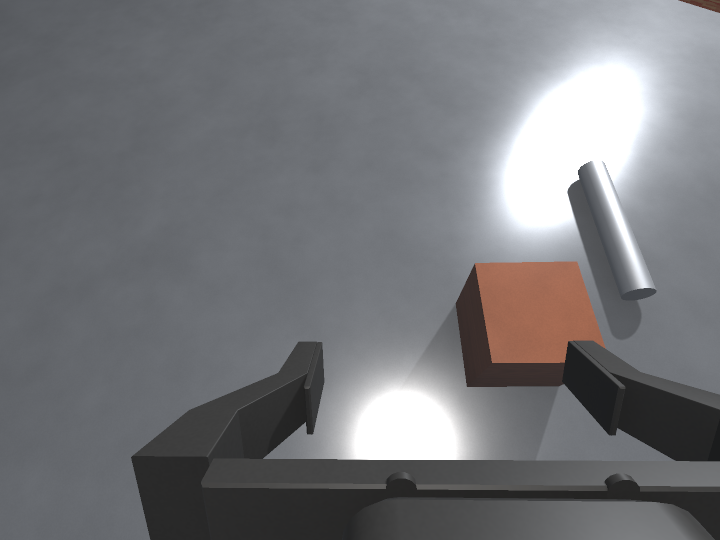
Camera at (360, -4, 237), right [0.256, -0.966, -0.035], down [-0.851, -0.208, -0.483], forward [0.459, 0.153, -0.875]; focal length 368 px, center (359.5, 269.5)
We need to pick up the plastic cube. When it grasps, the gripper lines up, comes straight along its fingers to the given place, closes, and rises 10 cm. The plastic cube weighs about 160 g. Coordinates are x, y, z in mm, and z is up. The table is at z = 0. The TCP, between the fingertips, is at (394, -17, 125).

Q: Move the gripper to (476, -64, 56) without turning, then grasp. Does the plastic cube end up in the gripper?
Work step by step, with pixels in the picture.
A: Open fingertips: (464, 272) and (599, 270)
Their height above the table: 56 mm
Way in: clear.
The fingers overlap it by 7 mm from their tips.
Width at the pads: 55 mm
Once gripped, the pads press on it head-on.
Weight: about 160 g
Center of mass: (518, 327)
The pads can hold that.
Answer: Yes.
